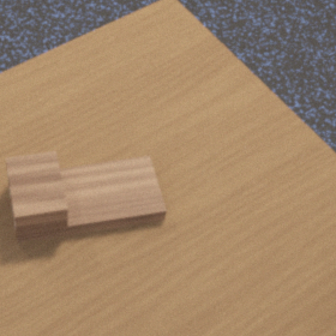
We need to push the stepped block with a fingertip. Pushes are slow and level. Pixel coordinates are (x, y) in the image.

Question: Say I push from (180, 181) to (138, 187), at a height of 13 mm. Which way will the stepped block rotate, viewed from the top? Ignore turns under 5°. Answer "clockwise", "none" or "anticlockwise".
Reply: none
